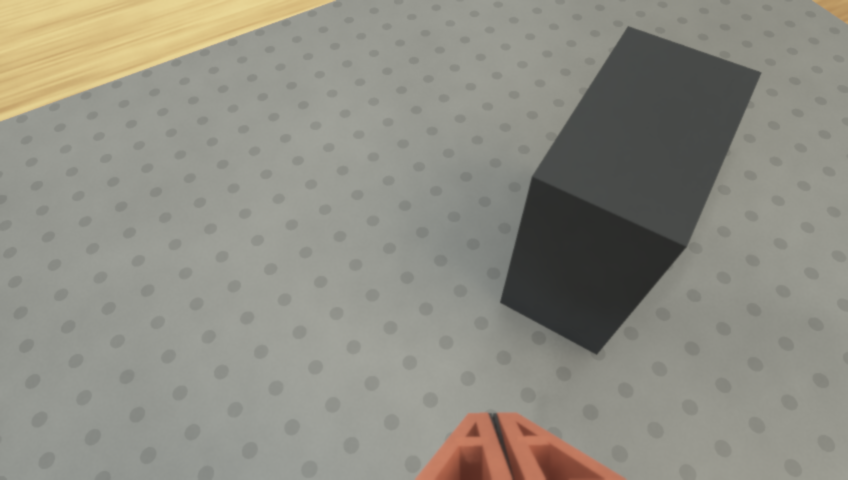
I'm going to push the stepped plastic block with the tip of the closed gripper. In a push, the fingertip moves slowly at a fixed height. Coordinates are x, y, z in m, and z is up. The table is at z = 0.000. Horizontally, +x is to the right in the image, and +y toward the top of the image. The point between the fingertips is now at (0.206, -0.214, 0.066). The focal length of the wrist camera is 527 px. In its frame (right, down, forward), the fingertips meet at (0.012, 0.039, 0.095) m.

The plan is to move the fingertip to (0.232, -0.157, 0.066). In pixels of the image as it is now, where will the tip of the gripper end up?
(589, 195)

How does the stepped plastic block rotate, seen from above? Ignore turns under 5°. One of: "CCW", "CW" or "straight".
straight

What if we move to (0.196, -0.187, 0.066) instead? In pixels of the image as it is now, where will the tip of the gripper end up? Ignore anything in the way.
(434, 315)

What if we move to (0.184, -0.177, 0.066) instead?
(380, 274)

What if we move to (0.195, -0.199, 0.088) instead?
(427, 337)

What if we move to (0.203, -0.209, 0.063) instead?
(476, 431)

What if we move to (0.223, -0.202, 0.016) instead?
(535, 436)

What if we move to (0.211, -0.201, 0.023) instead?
(495, 428)
